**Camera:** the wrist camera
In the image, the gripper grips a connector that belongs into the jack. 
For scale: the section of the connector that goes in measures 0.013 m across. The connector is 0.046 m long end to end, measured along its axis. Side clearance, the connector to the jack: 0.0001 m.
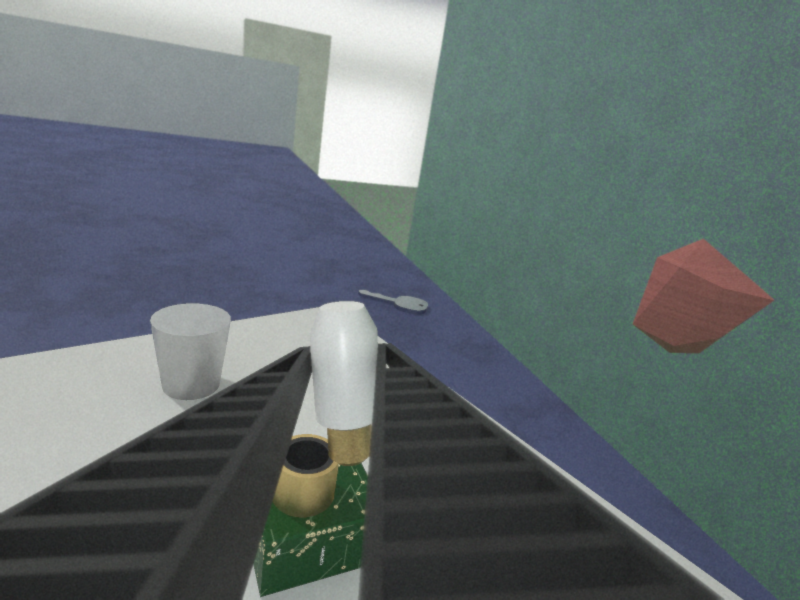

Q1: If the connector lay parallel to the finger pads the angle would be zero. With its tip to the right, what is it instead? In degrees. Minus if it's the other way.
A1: 0

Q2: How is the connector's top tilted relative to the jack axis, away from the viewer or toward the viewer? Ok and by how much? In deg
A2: Away, 9°

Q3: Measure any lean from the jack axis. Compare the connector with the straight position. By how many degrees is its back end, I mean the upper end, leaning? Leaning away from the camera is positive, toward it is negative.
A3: +9°

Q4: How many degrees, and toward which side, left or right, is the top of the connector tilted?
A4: 10 degrees, left

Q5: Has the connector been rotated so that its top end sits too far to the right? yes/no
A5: no

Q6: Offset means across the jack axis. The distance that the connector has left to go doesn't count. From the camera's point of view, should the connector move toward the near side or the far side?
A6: Toward the far side.
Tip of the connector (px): (351,457)
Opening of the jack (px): (307,454)
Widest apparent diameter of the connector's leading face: 31 px
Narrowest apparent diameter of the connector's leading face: 16 px
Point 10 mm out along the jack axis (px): (310,427)
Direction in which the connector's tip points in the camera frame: [0.03, 0.98, 0.21]
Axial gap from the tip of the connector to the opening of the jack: 4.6 mm
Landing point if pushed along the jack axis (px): (349,469)
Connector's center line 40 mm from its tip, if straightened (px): (368,337)
